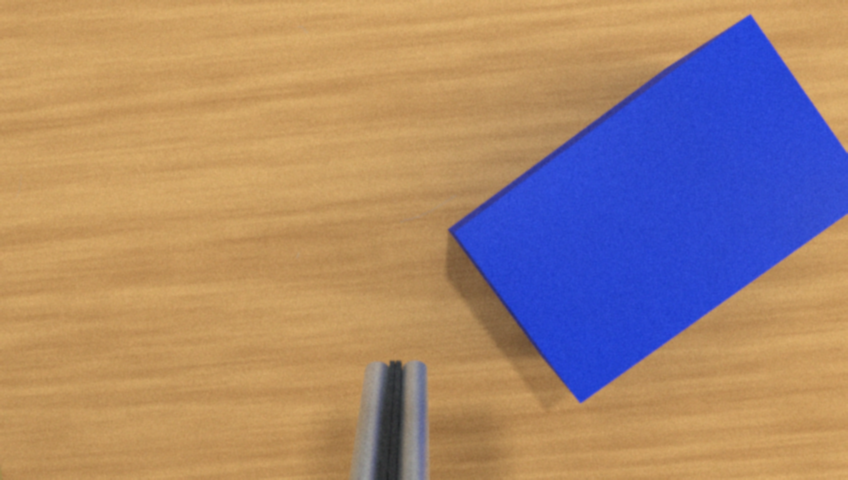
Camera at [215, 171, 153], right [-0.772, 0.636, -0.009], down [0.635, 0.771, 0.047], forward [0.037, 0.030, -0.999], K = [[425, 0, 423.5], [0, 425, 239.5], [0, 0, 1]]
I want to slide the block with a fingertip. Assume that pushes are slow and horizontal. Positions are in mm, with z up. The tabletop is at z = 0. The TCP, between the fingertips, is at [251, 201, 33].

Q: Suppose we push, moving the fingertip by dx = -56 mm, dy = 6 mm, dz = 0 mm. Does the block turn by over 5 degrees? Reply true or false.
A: false

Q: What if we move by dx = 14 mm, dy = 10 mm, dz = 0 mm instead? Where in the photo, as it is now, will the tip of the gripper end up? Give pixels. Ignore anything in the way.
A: [381, 436]

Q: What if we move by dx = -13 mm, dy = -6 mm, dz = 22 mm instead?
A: [416, 360]

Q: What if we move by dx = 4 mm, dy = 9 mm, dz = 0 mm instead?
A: [407, 414]

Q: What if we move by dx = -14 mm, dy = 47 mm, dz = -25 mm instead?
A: [518, 431]

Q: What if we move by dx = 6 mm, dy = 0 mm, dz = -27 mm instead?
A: [390, 361]

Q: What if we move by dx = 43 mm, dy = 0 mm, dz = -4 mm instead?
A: [288, 464]
